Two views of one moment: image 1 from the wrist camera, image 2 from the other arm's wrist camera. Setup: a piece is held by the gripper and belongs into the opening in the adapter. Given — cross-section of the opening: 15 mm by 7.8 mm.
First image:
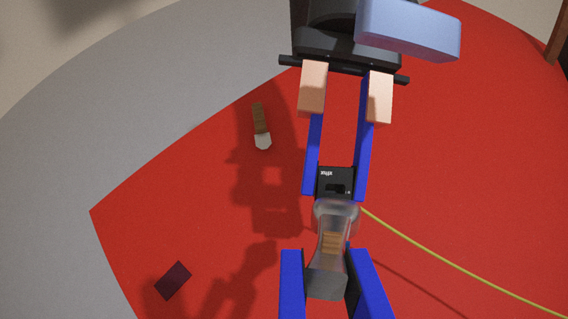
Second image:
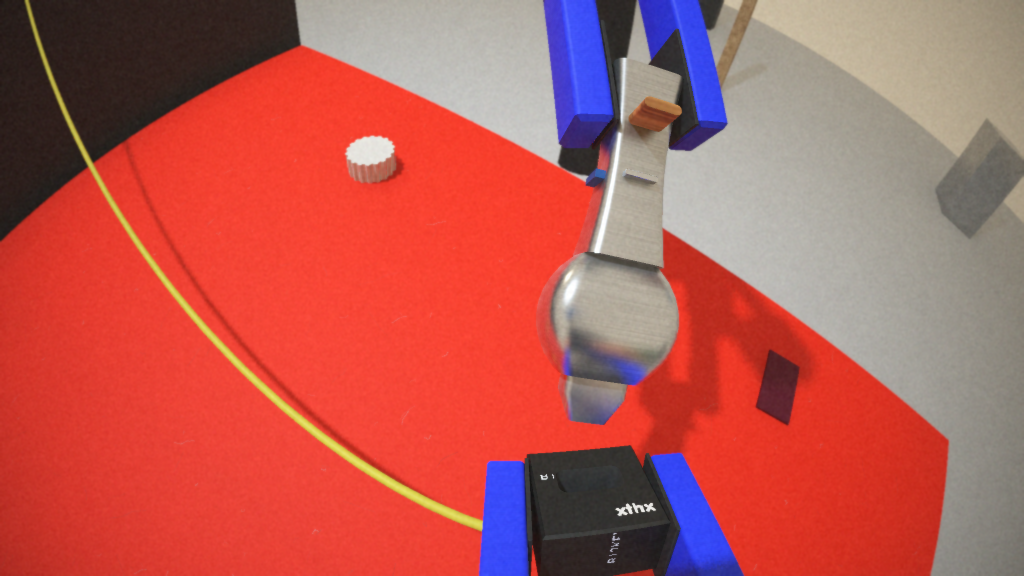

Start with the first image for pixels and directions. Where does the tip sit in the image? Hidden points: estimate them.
[338, 201]
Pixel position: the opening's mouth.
[335, 189]
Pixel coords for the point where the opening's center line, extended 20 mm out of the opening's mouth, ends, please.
[340, 192]
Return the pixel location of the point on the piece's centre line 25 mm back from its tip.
[335, 219]
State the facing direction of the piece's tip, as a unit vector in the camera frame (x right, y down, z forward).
[0.26, -0.27, 0.93]
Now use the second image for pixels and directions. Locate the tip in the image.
[585, 420]
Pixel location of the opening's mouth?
[590, 478]
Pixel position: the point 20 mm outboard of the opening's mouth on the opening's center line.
[598, 403]
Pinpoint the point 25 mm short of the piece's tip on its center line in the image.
[607, 310]
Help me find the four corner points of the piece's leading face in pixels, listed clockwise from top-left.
[565, 415], [600, 420], [605, 425], [569, 420]
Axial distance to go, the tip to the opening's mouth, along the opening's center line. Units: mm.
11.4 mm
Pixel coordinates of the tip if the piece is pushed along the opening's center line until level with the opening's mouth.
[581, 459]
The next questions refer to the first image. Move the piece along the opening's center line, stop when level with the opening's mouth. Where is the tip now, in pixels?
[335, 198]
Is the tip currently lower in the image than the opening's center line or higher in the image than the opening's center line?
lower
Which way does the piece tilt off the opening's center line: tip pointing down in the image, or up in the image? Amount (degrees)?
up, 16.4°
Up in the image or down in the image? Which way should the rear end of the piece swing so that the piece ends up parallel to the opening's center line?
up
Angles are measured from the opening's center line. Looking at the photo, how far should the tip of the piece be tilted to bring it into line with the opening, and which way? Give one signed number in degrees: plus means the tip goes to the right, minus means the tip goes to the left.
-13.0°
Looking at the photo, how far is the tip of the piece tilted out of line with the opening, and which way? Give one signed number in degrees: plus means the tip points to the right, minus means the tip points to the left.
13.0°
